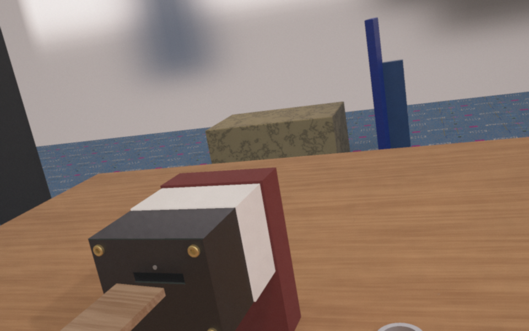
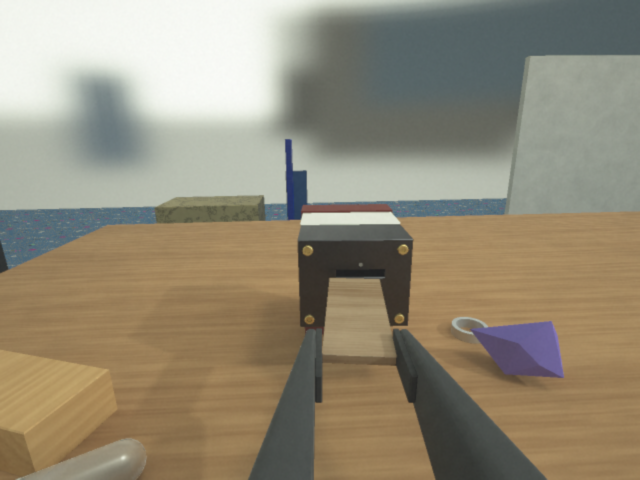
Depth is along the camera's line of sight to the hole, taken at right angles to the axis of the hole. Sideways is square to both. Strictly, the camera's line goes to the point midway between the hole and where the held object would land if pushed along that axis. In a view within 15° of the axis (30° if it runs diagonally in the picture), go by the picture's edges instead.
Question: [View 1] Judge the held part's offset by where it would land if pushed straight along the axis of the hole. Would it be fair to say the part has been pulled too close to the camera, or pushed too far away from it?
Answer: pushed

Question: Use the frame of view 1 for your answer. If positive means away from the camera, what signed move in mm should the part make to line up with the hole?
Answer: -3.9 mm

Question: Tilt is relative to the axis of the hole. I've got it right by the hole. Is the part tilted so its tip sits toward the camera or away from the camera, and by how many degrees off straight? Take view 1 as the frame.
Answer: Tip toward the camera, 4°
